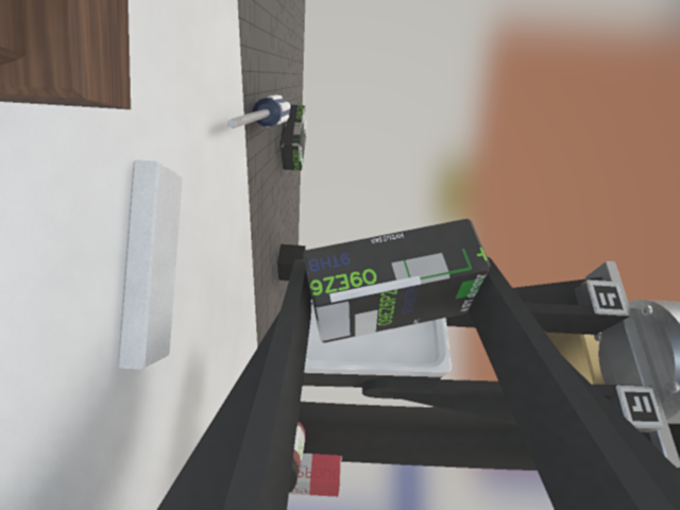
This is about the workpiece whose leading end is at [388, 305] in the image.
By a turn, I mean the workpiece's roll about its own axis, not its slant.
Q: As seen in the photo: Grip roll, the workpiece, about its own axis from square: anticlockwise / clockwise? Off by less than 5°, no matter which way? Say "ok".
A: anticlockwise
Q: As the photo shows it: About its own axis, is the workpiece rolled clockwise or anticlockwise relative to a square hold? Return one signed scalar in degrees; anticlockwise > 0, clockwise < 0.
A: 12
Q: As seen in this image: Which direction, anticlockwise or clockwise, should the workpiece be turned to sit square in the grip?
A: clockwise
